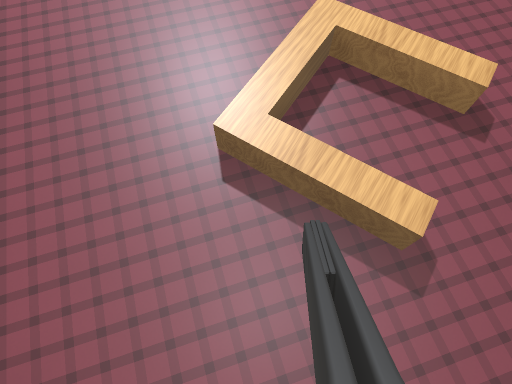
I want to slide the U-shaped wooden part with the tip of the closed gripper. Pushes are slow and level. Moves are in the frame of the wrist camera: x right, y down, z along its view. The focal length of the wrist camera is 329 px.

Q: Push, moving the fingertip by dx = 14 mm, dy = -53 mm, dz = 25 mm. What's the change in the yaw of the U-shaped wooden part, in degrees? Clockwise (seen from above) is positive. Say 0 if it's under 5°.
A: 0

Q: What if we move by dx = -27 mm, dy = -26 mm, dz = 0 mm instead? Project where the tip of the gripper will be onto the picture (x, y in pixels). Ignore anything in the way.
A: (244, 169)

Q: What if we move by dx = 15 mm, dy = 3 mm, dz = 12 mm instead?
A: (343, 237)
